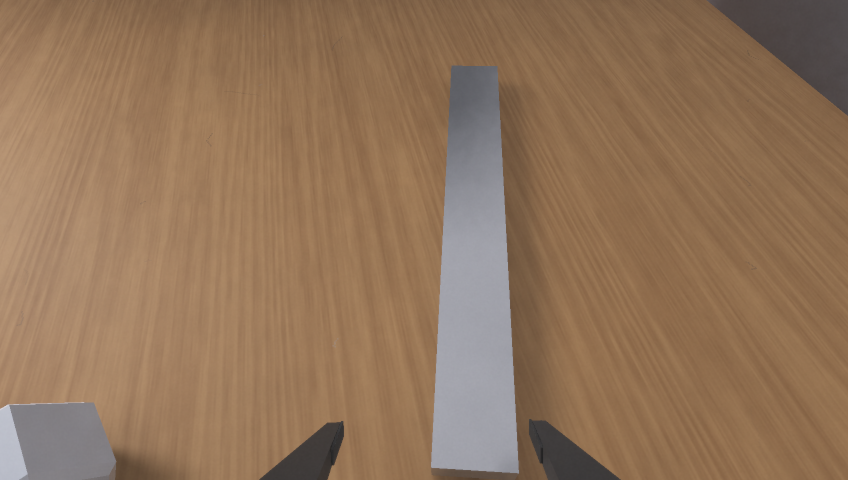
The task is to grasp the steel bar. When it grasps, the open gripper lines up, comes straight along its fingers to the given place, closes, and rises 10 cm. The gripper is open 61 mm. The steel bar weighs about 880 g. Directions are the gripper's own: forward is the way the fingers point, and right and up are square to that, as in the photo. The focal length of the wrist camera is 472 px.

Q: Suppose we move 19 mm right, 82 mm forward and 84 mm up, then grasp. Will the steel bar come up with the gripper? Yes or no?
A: No

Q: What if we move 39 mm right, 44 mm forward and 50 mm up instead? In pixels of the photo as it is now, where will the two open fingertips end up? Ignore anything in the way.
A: (453, 256) and (603, 253)

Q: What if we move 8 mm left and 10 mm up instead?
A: (318, 399) and (504, 397)

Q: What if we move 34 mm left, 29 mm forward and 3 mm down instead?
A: (270, 398) and (425, 396)

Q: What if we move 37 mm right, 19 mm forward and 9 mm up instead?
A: (453, 375) and (621, 373)
